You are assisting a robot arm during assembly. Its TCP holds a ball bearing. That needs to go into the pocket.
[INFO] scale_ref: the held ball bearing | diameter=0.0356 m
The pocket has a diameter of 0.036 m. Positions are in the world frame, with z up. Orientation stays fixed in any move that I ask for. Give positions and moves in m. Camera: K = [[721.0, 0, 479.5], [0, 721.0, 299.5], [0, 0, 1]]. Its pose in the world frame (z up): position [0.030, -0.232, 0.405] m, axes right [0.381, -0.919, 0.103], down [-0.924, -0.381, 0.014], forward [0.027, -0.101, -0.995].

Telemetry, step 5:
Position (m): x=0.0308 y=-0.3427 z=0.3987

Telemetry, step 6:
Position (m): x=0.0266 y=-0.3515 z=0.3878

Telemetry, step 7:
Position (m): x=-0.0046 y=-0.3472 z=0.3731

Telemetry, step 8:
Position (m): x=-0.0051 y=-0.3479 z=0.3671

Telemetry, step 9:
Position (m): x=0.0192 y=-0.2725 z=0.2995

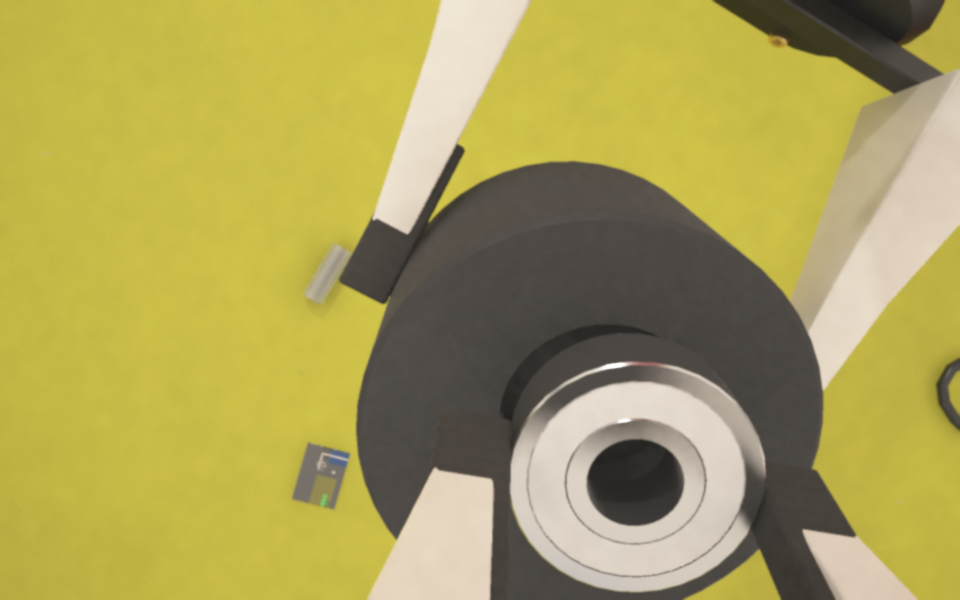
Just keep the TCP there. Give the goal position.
x=0.0192 y=-0.2725 z=0.2995
